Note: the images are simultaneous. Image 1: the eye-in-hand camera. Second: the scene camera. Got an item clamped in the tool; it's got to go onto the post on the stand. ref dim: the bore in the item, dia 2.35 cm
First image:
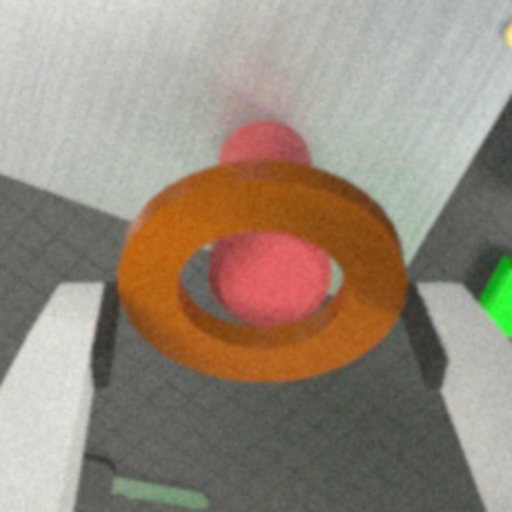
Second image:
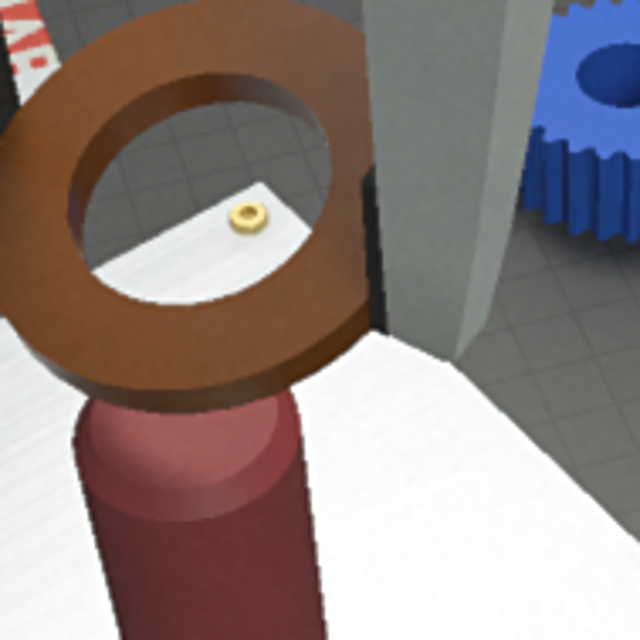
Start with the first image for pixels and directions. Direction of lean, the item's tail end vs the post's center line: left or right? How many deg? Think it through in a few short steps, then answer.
Leading end at [260, 272]
10 mm back along its center line: [260, 324]
If it were straight, that would be at [261, 309]
The difference has a component of 2.0 px left
At about 7.5 px/mm, that's 2.0 / 7.5 = 0.3 mm
Its tail end leans asin(0.3 / 10) = 2° that way, so its leading end points right
Answer: 2° left
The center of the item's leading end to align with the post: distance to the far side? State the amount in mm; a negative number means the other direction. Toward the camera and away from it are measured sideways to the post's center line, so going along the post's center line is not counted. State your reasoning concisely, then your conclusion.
The first image: leading end at [260, 272], post at [269, 281]
The second image: leading end at [211, 213], post at [183, 416]
Let g be the gap along the axis, d the offset away from the first image's camera, and s the offset to the right in the first image
s ≈ -1.4 mm
In the first image it looks -1.3 mm out along the axis: 0.5 g + 0.87 d + 0.01 s = -1.3
In the second image it looks 17.0 mm out along the axis: 0.67 g - 0.57 d - 0.48 s = 17.0
Solving: g = 15.5 mm, d = -10.4 mm
Answer: 10.4
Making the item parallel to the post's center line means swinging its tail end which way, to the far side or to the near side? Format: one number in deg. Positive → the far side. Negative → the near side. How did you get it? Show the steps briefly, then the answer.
If it were straight, the item would be seen about 29° from end-on
It's seen about 44° from end-on
Its tail end leans 44 - 29 = 15° to the far side, so its leading end points to the near side
Answer: -15
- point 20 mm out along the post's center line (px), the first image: [273, 349]
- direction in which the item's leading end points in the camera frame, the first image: [0.06, -0.72, 0.70]
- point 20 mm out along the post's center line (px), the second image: [153, 258]
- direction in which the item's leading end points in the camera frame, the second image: [0.23, 0.44, 0.87]
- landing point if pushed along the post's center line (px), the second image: [230, 334]
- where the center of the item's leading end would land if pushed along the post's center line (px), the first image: [259, 224]
